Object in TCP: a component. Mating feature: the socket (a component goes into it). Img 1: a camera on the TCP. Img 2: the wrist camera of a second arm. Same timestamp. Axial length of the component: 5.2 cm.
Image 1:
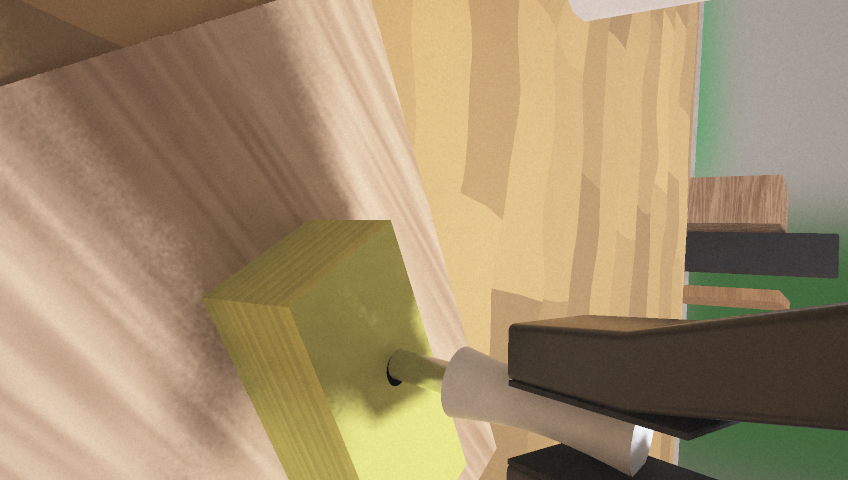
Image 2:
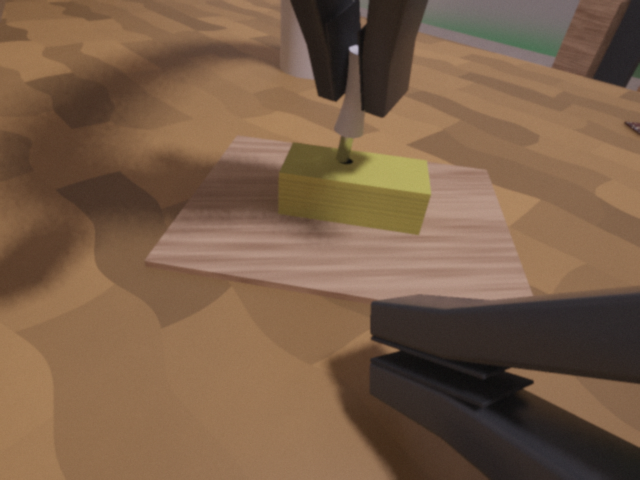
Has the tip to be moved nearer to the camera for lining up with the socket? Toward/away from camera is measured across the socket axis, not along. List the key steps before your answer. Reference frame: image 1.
Image 1: tip at (397, 363), socket at (397, 368)
Image 2: tip at (342, 159), socket at (345, 160)
Let g be the gap along the axis, d the offset away from image 1's camera, and s the offset downward in image 1
s ≈ -1.1 mm
In image 1 it looks -0.1 mm out along the axis: 0.82 g + 0.58 d = -0.1
In image 2 it looks -1.9 mm across the axis (right is positive): 0.71 d + 0.7 s = -1.9
Solving: g = 1.0 mm, d = -1.6 mm
Answer: no
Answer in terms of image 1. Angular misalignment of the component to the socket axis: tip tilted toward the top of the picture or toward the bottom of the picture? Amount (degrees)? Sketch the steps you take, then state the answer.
Tip at (397, 363)
50 mm back along its center line: (634, 432)
If it were straight, that would be at (636, 402)
The difference has a component of 30.1 px toward the bottom of the picture
At about 6.1 px/mm, that's 30.1 / 6.1 = 4.9 mm
Its rear end leans asin(4.9 / 50) = 6° that way, so its tip points toward the top of the picture
Answer: up, 6°
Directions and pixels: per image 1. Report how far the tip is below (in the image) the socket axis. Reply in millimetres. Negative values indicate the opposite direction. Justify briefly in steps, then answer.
Tip at (397, 363), socket at (397, 368)
Gap along the axis ≈ 1.0 mm
Pushed straight in, it lands at (393, 362)
Its miss has a component of 5.2 px toward the top of the picture
Scale that way ≈ 4.76 px/mm
Offset = 5.2 / 4.76 = 1.1 mm
Answer: -1.1
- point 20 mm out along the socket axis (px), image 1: (478, 382)
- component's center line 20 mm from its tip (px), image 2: (350, 122)
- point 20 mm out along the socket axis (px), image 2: (351, 122)
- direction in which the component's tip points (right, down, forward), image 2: [-0.15, 0.73, 0.67]
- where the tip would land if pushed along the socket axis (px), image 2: (342, 160)
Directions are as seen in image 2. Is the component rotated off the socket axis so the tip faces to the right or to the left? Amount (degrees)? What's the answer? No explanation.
left, 5°
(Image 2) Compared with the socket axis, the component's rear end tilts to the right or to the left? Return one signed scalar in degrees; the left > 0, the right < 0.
-5
